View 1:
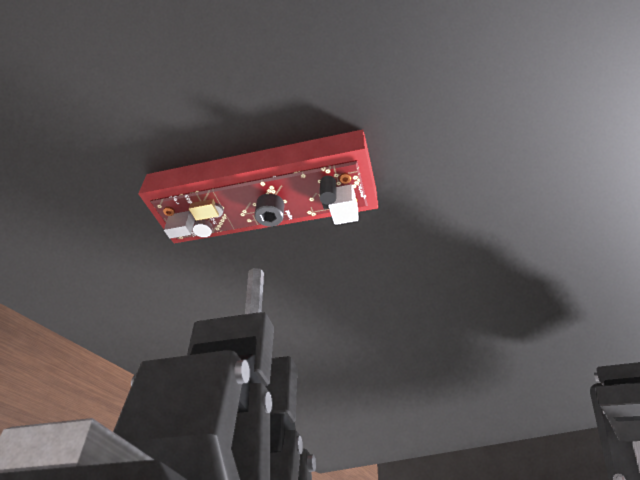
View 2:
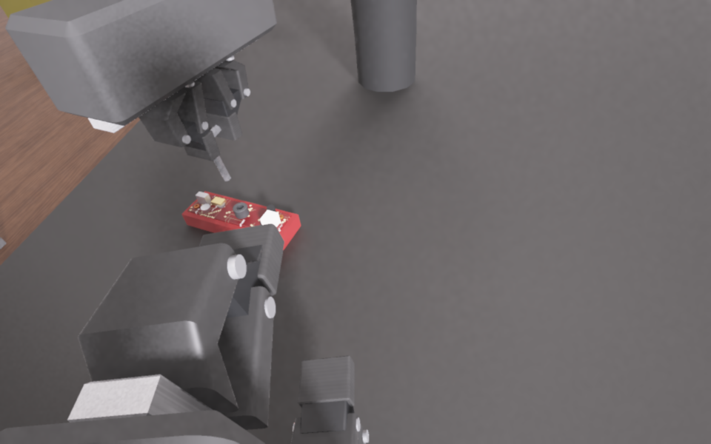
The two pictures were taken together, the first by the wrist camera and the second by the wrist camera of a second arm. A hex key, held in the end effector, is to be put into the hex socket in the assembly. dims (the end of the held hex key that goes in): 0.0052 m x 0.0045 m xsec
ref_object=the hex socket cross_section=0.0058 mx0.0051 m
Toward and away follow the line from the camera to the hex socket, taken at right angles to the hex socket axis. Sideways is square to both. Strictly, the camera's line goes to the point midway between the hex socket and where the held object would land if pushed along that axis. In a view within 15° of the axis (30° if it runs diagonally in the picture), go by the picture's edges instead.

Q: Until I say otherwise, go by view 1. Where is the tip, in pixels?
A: [256, 271]

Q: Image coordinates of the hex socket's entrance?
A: [268, 217]

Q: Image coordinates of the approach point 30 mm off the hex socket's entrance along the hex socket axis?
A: [260, 281]

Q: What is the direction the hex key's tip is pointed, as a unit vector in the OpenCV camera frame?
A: [-0.02, -0.81, 0.58]

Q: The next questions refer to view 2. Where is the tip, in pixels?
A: [227, 178]

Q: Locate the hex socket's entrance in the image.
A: [239, 206]

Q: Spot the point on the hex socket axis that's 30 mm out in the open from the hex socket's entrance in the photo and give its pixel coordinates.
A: [227, 174]

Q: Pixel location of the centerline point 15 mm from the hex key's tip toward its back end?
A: [219, 163]

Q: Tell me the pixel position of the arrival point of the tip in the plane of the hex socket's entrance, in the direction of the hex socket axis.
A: [238, 206]

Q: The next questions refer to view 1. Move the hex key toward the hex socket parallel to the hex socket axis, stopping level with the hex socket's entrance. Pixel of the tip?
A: [263, 217]
